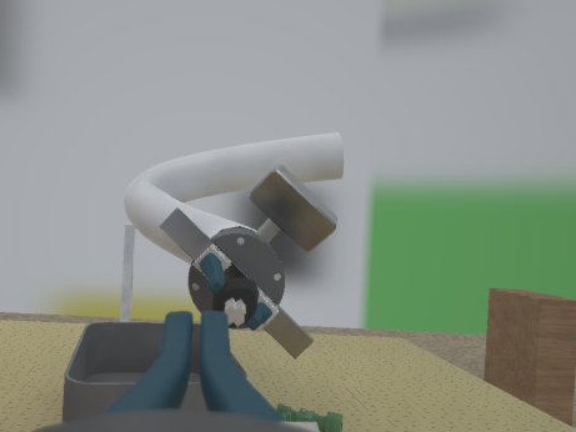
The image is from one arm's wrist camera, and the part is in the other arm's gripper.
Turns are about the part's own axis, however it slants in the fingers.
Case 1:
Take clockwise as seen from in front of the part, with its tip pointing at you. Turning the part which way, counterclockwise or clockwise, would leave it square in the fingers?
Counterclockwise
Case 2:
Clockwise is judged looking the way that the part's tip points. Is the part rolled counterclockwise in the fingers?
Yes
